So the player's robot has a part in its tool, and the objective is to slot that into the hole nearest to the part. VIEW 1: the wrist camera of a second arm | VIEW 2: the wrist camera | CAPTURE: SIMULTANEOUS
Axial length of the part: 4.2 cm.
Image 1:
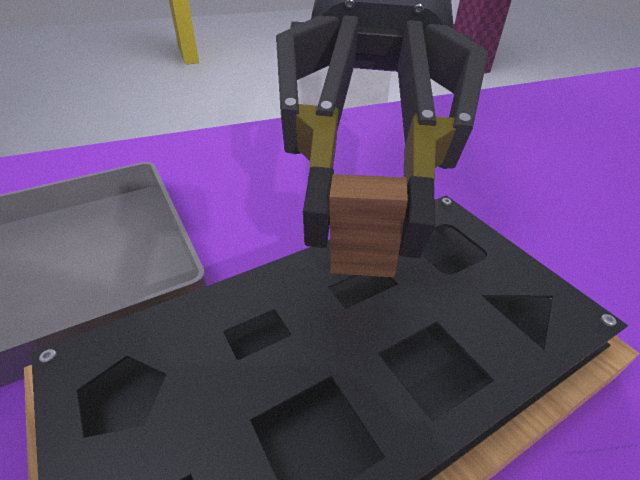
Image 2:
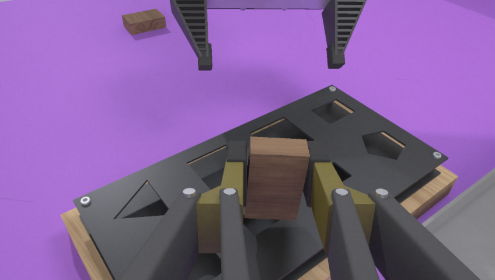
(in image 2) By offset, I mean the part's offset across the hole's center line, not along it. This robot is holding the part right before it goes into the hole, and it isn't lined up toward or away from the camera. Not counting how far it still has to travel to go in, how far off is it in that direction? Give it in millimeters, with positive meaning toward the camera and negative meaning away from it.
+4.0 mm

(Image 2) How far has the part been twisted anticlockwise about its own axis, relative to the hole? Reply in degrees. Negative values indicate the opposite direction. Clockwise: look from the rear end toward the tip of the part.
-37

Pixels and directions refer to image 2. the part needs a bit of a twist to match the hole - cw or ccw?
ccw

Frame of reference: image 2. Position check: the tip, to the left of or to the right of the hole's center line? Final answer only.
right

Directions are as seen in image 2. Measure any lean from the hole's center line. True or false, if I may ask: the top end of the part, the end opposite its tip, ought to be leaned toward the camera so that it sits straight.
True

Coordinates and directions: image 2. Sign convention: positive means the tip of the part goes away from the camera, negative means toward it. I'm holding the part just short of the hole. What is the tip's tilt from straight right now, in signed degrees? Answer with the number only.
-5

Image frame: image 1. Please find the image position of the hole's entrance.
(363, 285)

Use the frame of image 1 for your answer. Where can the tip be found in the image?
(362, 263)

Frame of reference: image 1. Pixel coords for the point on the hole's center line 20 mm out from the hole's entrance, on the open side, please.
(367, 252)

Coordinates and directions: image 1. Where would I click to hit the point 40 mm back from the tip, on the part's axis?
(368, 191)

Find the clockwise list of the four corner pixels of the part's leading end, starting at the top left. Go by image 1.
(333, 250), (394, 254), (394, 277), (330, 273)

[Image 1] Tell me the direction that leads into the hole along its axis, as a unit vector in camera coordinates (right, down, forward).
[-0.02, 0.75, 0.66]

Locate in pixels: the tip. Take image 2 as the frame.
(269, 209)

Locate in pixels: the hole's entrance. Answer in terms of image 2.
(266, 214)

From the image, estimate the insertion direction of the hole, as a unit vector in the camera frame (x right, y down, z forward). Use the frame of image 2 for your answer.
[-0.03, 0.75, 0.66]

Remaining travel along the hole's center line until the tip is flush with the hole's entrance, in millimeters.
9.5 mm

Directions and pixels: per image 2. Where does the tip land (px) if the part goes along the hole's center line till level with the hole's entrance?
(268, 220)

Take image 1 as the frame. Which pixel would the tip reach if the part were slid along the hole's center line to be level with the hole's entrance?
(361, 278)

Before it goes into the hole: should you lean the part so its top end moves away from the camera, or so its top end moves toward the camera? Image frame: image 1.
away

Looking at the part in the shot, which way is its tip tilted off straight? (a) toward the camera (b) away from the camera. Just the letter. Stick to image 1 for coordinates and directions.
b
